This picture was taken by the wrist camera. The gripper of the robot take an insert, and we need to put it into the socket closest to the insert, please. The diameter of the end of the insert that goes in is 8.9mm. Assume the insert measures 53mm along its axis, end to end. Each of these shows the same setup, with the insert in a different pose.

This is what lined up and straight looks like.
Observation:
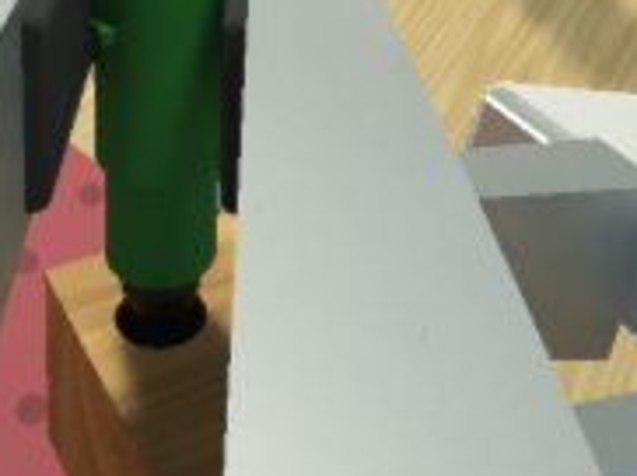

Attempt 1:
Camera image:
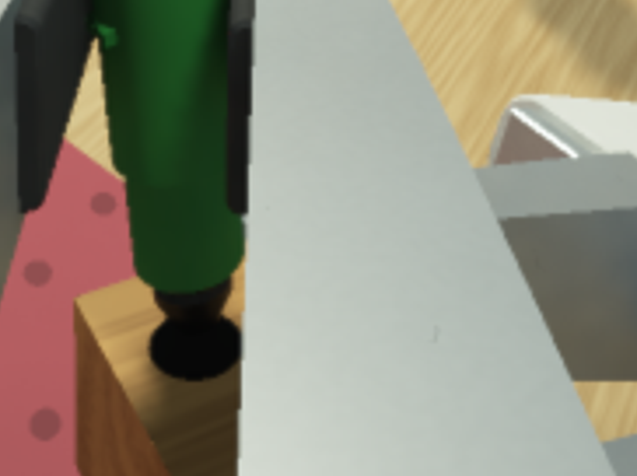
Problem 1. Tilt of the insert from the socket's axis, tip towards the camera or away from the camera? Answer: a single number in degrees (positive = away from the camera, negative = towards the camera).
-2.6

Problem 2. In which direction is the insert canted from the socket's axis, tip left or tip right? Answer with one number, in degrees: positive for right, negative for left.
5.9

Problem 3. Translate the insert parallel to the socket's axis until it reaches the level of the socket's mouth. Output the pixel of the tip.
(196, 323)
